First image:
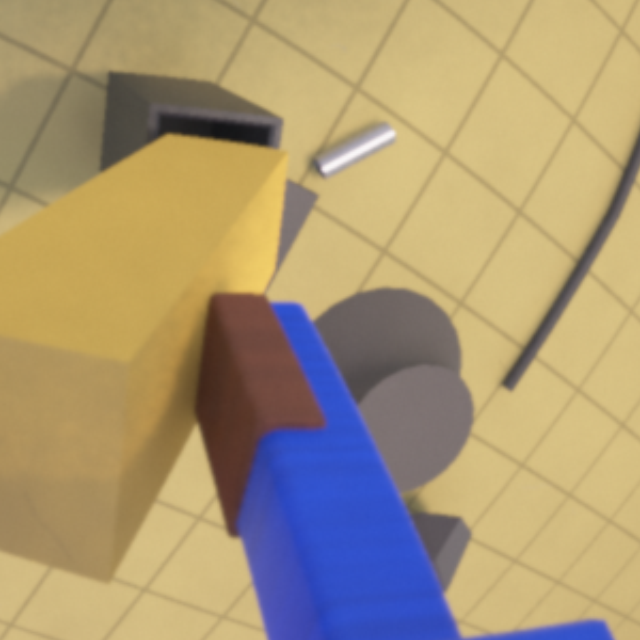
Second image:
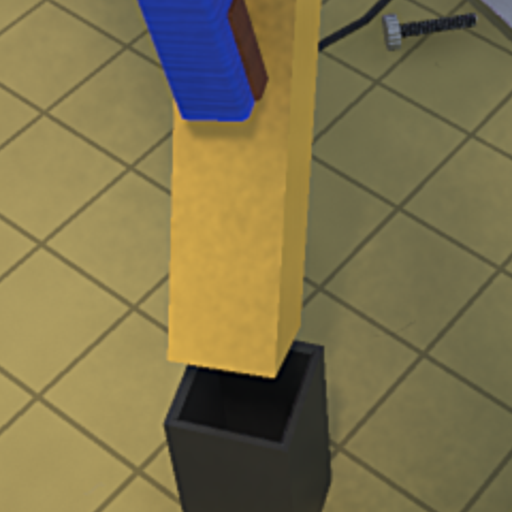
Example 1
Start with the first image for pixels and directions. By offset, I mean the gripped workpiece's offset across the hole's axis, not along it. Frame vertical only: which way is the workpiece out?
Toward the bottom
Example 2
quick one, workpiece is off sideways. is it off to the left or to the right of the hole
to the left
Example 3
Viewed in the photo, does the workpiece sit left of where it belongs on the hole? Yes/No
Yes
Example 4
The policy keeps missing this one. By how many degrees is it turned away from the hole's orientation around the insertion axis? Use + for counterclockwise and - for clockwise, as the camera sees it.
3°
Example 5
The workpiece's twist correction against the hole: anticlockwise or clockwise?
The twist correction is clockwise.
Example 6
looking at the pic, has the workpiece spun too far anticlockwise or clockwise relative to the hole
anticlockwise
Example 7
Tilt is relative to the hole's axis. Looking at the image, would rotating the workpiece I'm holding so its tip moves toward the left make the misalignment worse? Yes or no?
No
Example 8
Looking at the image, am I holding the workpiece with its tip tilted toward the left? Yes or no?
No
